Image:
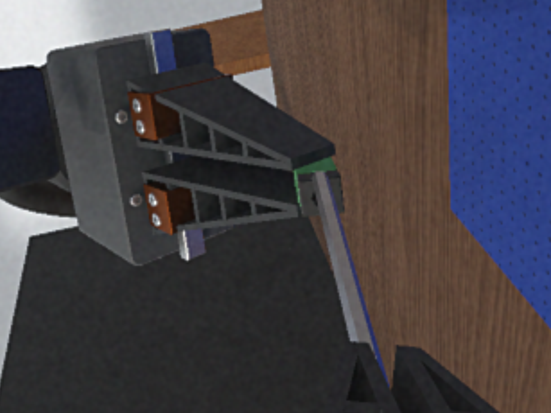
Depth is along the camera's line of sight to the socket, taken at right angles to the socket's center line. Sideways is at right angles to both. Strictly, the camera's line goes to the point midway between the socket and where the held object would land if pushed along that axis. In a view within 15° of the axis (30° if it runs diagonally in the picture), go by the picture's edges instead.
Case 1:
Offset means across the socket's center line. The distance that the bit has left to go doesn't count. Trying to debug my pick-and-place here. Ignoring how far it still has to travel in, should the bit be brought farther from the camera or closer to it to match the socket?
Farther

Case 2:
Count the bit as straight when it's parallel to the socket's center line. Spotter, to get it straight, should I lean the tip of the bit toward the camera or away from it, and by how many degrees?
Away from the camera, 10°

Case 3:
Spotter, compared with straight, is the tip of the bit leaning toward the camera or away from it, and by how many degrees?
Toward the camera, 10°

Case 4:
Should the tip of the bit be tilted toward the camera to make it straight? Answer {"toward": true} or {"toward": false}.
{"toward": false}
